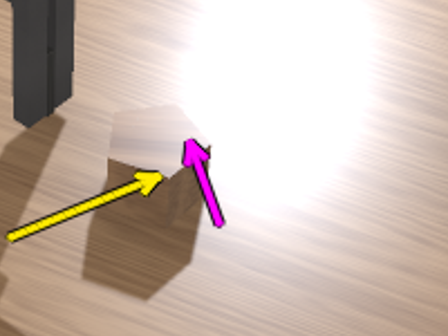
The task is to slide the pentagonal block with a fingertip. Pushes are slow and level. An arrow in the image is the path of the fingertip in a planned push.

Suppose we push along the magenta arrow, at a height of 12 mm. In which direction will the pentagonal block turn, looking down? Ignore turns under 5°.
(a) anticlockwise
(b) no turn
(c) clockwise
a
